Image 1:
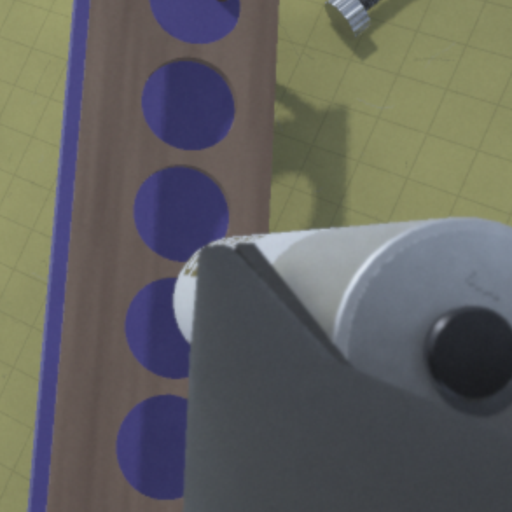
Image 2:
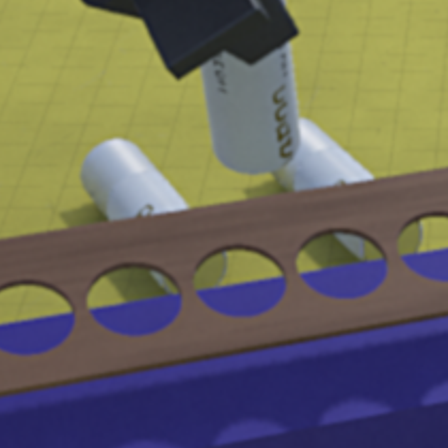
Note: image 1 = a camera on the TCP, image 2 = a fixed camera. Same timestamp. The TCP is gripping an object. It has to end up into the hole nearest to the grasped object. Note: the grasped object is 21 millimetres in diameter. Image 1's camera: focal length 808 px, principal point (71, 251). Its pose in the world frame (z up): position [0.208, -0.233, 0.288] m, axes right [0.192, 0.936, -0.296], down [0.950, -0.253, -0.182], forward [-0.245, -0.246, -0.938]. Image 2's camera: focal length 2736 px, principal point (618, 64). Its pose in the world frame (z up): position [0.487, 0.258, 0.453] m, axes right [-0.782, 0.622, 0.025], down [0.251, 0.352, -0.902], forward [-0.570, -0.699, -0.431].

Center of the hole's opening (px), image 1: (175, 327)
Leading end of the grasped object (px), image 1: (236, 301)
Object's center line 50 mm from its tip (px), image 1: (361, 328)
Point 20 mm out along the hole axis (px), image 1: (196, 320)
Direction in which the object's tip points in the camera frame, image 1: [-0.05, 0.00, 1.00]
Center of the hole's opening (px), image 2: (240, 280)
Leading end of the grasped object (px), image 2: (256, 141)
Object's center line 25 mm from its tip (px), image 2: (247, 71)
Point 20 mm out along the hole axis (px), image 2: (245, 229)
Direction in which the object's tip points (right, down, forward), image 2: [-0.01, 0.67, 0.75]
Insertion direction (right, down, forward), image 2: [-0.16, 0.68, 0.71]
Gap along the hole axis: 51.4 mm
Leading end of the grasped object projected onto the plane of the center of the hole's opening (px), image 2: (242, 277)
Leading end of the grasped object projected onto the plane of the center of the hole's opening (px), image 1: (172, 323)

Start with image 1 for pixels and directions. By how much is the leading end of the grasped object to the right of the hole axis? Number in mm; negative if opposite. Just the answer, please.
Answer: -0.8

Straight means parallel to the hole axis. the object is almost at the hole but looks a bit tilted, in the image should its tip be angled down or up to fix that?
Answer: its tip should be angled down.

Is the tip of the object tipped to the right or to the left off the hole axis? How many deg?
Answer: Right, 2 degrees

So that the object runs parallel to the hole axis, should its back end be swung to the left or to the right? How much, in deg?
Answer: Right, 2 degrees

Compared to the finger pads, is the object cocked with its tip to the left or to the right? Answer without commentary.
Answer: Right

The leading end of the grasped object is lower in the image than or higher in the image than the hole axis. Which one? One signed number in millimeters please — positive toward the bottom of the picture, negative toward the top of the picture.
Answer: -1.0
